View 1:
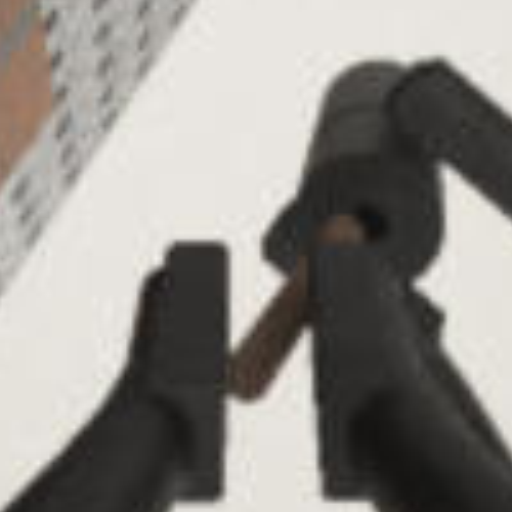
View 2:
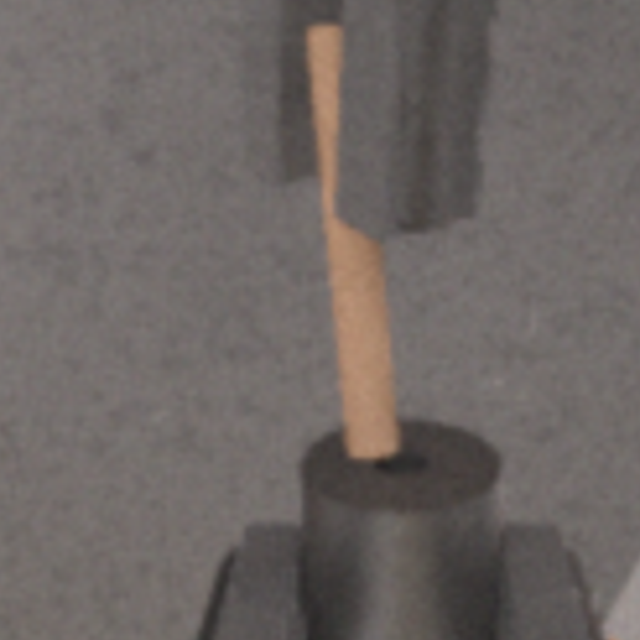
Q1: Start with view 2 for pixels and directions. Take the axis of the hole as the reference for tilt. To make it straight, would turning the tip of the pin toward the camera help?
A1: No

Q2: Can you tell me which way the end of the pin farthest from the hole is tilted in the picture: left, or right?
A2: Left

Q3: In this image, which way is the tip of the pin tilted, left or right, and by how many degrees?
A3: Right, 4.4 degrees

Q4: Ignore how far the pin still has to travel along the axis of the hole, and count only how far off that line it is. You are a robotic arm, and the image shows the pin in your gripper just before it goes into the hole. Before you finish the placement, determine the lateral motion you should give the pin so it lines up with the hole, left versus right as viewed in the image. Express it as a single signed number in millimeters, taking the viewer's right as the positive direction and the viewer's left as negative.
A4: +2.6 mm

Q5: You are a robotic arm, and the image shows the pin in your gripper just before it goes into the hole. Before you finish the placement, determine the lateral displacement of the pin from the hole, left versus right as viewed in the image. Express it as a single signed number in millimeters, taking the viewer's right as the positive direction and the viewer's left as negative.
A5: -2.6 mm

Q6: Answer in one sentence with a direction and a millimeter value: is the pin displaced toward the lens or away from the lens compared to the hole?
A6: It is displaced 1.6 mm away from the lens.
